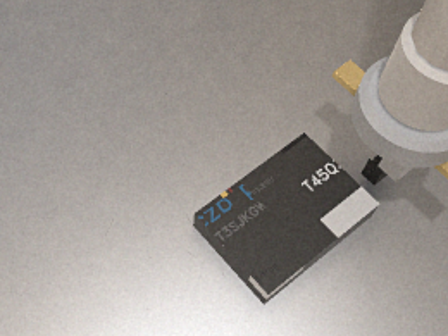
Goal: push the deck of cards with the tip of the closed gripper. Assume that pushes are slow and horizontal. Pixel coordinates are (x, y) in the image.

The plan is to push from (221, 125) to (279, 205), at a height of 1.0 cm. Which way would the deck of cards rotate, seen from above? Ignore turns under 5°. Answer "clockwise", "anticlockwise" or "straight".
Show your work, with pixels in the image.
In the image, it goes mostly down.
The center of mass is at (284, 215).
The push's line passes through the center of mass.
Pushing down, through the center of mass, slides it with almost no turn.
Answer: straight
